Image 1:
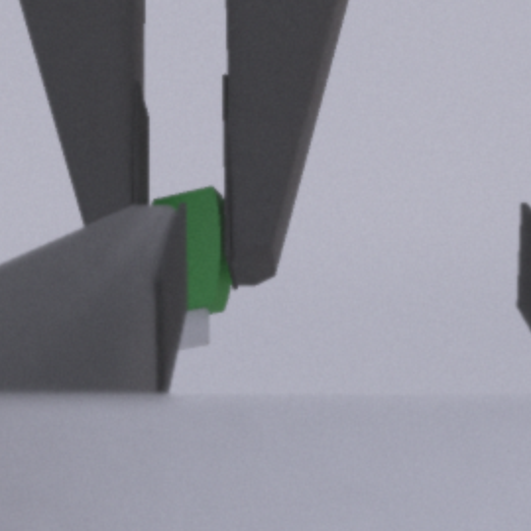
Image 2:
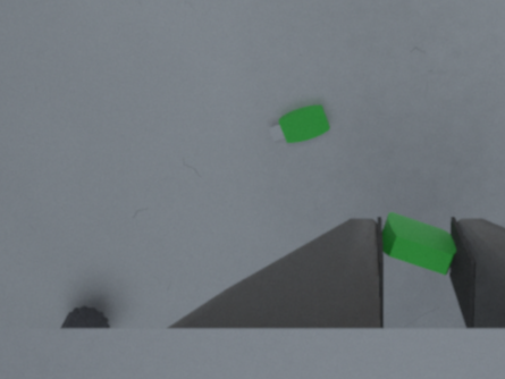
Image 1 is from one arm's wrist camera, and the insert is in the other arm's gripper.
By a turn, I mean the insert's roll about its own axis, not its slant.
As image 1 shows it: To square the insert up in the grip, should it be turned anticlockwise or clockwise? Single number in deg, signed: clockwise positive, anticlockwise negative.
19
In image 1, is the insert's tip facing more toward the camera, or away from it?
toward
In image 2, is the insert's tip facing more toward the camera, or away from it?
away
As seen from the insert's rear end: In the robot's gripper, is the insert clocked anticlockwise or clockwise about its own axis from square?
clockwise
